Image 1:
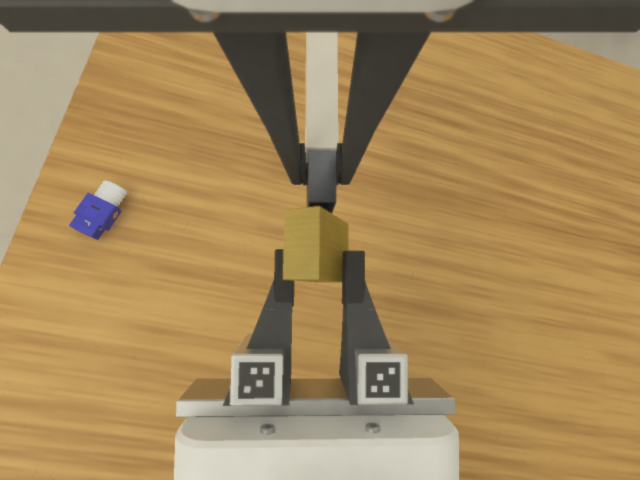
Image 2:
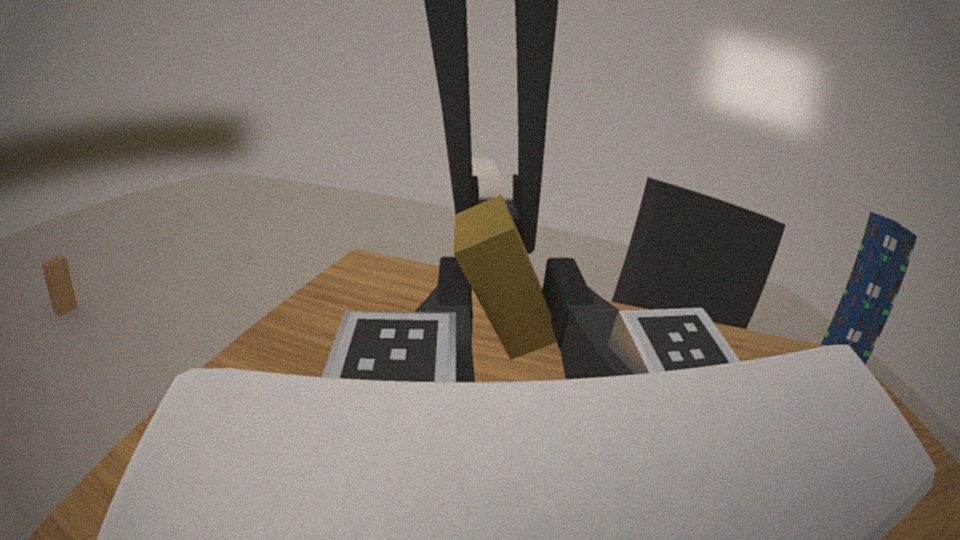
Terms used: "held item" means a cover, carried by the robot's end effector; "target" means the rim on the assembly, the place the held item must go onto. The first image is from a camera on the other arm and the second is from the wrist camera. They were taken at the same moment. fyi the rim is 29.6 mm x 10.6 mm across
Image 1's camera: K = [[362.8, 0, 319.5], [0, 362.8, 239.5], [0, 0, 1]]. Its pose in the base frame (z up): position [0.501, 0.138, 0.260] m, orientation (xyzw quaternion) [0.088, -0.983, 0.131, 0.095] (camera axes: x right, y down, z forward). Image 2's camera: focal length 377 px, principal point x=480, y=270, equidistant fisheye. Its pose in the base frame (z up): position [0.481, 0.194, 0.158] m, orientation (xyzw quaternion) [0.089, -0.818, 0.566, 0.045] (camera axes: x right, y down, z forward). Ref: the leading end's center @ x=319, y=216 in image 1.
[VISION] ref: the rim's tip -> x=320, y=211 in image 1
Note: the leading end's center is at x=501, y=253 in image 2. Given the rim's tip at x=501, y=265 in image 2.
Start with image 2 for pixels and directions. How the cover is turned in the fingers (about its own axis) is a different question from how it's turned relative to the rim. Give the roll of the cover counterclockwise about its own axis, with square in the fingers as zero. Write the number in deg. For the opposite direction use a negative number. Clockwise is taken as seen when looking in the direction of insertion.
+26
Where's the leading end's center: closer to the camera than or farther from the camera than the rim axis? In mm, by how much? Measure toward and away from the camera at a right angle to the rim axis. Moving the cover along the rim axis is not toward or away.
5.2 mm closer
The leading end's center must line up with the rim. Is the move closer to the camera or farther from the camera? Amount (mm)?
5.2 mm farther
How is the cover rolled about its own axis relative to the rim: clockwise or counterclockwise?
Counterclockwise
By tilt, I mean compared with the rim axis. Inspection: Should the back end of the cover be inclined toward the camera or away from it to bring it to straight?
The back end should be inclined 2° toward the camera.
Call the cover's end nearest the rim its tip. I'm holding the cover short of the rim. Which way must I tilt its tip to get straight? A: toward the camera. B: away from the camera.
B
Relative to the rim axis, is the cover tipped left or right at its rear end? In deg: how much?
1 deg left
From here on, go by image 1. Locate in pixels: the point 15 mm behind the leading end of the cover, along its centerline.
x=319, y=254
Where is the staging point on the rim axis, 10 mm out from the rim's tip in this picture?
x=320, y=235
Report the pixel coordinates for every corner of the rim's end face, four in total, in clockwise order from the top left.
x=308, y=201, x=336, y=201, x=329, y=220, x=306, y=220
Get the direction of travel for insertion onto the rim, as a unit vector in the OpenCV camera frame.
[0.00, -0.98, 0.18]
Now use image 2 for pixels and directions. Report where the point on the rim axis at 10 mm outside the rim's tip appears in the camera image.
x=505, y=280
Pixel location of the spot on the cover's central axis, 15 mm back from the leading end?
x=507, y=278
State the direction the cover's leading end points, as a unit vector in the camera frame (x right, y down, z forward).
[-0.05, -0.46, 0.89]
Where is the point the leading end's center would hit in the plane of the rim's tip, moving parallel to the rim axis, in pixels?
x=500, y=249
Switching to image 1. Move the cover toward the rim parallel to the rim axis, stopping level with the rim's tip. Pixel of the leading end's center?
x=319, y=208
